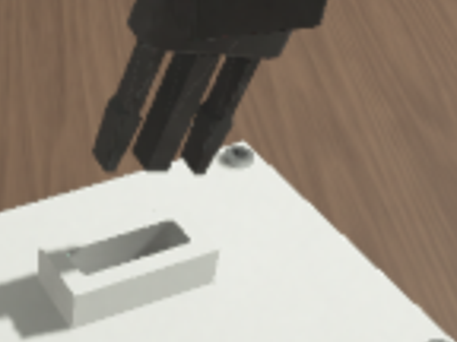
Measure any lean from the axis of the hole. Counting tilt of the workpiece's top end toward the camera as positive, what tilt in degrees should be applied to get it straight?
8.1°

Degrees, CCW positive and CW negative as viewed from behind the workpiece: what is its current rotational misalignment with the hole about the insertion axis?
-7.0°

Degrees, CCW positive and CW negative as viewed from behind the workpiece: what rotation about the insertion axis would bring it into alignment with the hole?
7.0°

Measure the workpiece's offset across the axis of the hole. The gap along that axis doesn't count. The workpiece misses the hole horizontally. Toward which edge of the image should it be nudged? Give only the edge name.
left

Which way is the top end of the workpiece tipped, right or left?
It's tipped right.

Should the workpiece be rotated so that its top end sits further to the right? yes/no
no

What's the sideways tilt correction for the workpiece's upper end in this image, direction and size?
Left, 13.4°
